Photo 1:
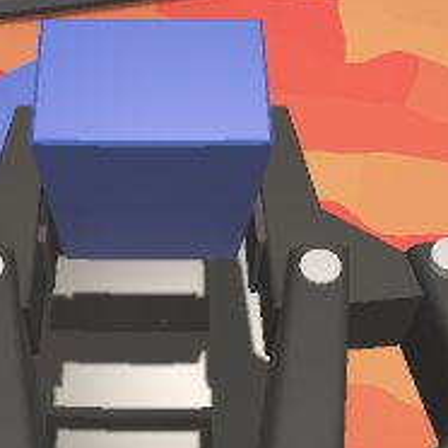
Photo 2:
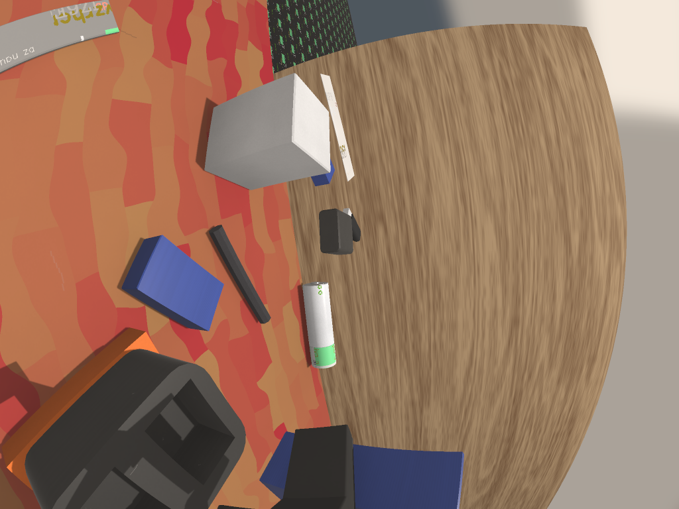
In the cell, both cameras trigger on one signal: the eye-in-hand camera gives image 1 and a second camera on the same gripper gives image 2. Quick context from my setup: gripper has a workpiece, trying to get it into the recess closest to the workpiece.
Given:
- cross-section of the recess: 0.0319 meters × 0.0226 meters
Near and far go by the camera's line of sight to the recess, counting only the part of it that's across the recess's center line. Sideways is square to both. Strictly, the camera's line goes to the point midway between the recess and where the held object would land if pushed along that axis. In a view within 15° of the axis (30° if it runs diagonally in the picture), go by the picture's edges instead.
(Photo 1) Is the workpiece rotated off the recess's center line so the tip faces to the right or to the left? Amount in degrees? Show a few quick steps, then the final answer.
Tip at [151, 213]
30 mm back along its center line: [151, 128]
If it were straight, that would be at [151, 128]
The difference has a component of 0.0 px to the right
At about 8.65 px/mm, that's 0.0 / 8.65 = 0.0 mm
Its rear end leans asin(0.0 / 30) = 0° that way
So: 0 deg
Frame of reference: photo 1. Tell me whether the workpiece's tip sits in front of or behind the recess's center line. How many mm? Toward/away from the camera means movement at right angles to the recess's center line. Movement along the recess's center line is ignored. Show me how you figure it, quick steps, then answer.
Photo 1: tip at [151, 213], recess at [127, 272]
Photo 2: tip at [289, 475], recess at [195, 436]
Let g be the gap along the axis, d the offset away from photo 1's camera, and s the offset to the right in photo 1
s ≈ 4.4 mm
In photo 1 it looks 8.6 mm out along the axis: 0.26 g + 0.96 d - 0.05 s = 8.6
In photo 2 it looks 26.1 mm out along the axis: 0.7 g + 0.19 d + 0.69 s = 26.1
Solving: g = 32.9 mm, d = 0.3 mm
So: 0.3 mm behind
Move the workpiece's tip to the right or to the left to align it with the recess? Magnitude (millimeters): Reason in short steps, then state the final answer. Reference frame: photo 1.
Tip at [151, 213], recess at [127, 272]
Gap along the axis ≈ 32.8 mm
Pushed straight in, it lands at [151, 271]
Its miss has a component of 24.1 px to the right
Scale that way ≈ 5.53 px/mm
Offset = 24.1 / 5.53 = 4.4 mm
So: 4.4 mm left
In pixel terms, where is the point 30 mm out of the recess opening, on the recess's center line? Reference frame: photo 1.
[122, 221]
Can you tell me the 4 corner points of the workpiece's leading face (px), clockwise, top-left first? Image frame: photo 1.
[73, 168], [229, 168], [233, 257], [69, 257]
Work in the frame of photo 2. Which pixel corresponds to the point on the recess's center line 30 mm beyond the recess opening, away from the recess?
[273, 466]
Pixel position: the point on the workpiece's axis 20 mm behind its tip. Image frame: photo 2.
[362, 492]
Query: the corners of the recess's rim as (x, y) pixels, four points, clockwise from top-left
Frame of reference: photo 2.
[190, 378], [235, 437], [203, 485], [144, 431]
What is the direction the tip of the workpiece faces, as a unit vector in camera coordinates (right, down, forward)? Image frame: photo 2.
[-0.93, 0.07, 0.37]
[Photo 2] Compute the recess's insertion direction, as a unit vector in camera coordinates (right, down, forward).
[-0.93, 0.07, 0.37]
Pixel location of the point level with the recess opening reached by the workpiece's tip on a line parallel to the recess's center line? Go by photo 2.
[203, 442]
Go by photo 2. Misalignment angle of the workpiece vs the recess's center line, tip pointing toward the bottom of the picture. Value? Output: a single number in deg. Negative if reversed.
0
